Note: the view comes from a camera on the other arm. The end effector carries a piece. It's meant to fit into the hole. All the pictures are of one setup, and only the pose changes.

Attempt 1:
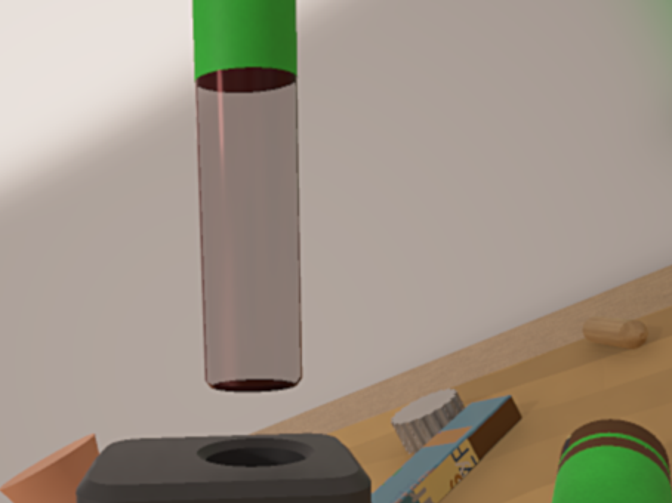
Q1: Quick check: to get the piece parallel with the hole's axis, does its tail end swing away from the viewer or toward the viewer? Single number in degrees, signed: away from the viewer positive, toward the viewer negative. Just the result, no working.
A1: 0
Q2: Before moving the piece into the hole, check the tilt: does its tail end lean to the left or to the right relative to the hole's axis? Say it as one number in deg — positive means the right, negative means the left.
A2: 0
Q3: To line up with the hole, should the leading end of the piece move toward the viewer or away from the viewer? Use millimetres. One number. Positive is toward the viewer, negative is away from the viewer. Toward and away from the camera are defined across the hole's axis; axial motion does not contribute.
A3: 0.0
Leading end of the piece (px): (253, 385)
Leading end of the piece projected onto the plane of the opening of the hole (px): (255, 451)
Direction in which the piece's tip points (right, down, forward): [0.03, 0.99, 0.13]
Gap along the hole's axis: 9.6 mm

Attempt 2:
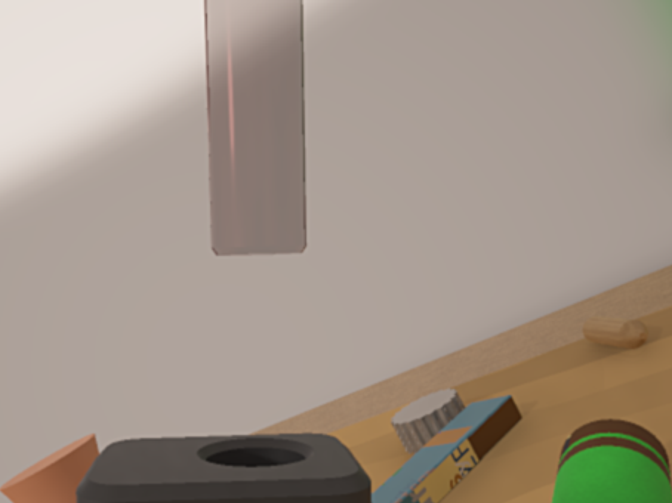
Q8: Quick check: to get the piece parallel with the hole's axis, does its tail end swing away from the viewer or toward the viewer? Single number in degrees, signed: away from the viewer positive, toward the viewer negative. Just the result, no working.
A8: 0
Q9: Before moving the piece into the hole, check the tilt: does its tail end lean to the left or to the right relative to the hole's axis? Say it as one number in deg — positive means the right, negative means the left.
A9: 0
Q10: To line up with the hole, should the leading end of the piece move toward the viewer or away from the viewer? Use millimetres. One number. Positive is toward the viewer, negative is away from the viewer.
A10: 5.1
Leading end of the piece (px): (259, 254)
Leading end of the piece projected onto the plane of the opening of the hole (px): (263, 442)
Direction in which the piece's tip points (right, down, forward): [0.03, 0.99, 0.13]
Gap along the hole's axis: 28.0 mm

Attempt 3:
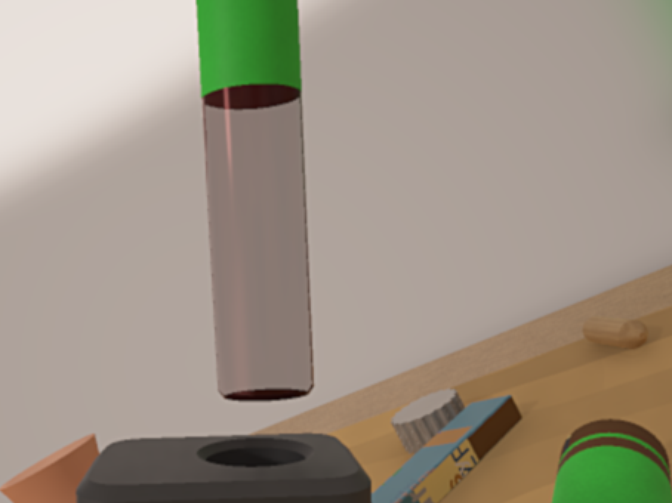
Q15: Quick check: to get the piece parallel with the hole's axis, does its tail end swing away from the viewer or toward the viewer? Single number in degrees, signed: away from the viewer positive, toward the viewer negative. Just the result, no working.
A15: -1
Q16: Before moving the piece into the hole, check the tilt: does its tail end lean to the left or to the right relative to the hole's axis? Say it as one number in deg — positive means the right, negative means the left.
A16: -1
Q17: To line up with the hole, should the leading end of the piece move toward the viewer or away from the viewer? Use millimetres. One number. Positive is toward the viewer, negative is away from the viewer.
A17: 1.4
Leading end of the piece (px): (266, 394)
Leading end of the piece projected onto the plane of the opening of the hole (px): (267, 448)
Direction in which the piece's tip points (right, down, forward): [0.05, 0.99, 0.10]
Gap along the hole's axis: 7.9 mm

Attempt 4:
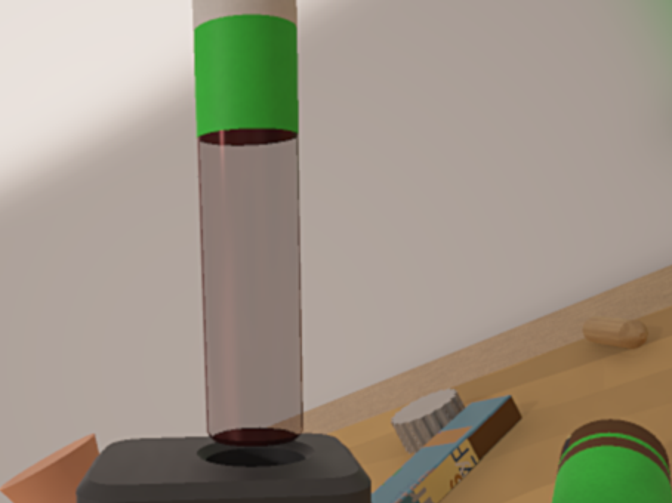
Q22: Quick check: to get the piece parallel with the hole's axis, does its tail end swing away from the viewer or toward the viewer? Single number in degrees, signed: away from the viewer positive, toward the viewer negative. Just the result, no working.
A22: 0
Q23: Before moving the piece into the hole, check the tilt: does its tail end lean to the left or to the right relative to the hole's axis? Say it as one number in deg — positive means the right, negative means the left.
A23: 0
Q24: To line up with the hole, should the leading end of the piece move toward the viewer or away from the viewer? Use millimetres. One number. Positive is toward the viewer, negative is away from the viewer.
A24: 0.0
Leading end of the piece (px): (255, 436)
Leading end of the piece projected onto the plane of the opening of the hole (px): (255, 451)
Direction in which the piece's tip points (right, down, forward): [0.03, 0.99, 0.13]
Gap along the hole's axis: 2.2 mm

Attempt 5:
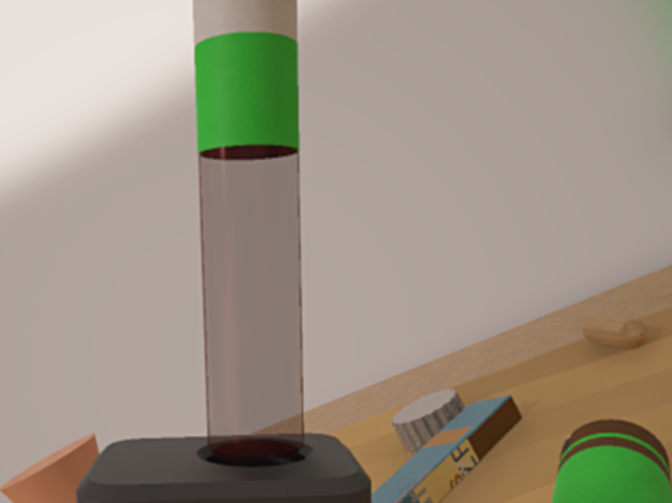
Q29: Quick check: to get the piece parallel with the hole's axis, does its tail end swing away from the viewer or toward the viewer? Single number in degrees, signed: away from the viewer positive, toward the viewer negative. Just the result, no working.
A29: 0
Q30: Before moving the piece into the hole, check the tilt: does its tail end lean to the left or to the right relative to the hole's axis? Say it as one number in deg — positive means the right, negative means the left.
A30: 0
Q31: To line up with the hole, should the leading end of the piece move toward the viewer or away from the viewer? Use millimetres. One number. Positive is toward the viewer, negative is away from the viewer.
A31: 0.0
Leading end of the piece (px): (255, 450)
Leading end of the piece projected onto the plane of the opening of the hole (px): (255, 451)
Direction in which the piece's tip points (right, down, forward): [0.03, 0.99, 0.13]
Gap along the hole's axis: 0.1 mm

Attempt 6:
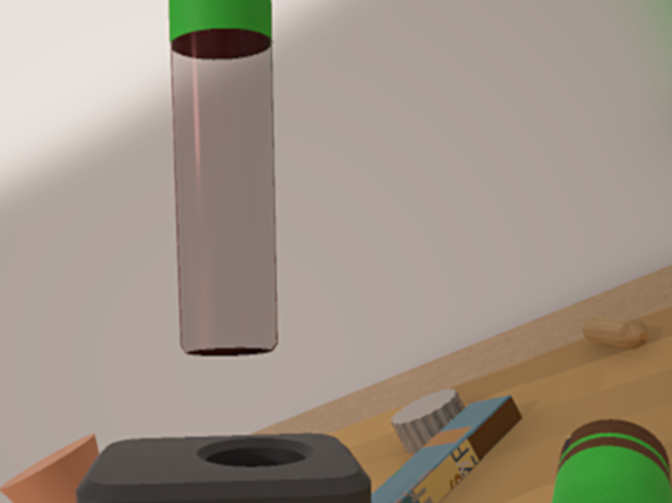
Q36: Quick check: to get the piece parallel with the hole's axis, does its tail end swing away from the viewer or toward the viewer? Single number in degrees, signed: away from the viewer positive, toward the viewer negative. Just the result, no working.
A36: 0
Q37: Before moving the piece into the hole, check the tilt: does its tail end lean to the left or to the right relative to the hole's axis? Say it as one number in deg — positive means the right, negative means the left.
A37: 0
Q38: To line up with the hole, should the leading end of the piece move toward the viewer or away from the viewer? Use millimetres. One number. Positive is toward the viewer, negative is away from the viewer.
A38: 0.2
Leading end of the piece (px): (229, 351)
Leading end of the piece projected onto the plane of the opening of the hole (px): (232, 451)
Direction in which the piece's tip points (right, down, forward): [0.03, 0.99, 0.12]
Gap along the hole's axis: 14.4 mm
